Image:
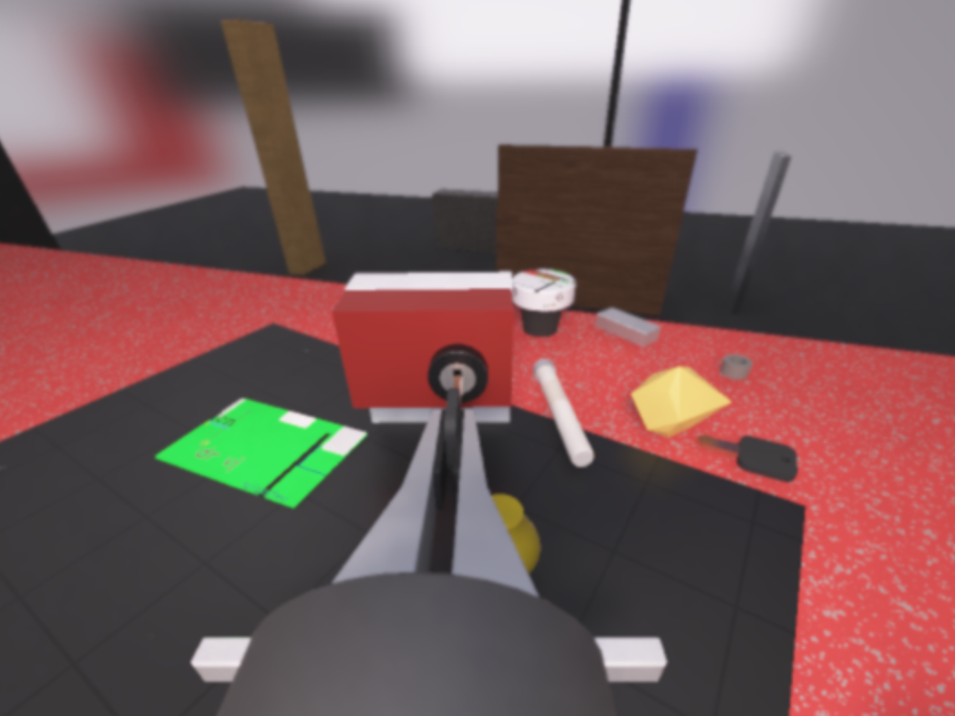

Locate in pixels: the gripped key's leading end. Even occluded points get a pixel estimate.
[458, 380]
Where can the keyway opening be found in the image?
[457, 378]
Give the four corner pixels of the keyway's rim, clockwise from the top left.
[452, 369], [461, 369], [462, 388], [454, 388]
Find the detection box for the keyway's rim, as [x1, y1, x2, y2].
[452, 369, 462, 388]
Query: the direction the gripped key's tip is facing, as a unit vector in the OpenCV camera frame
[0.01, -0.63, 0.78]
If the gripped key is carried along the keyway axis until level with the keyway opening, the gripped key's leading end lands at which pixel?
[458, 380]
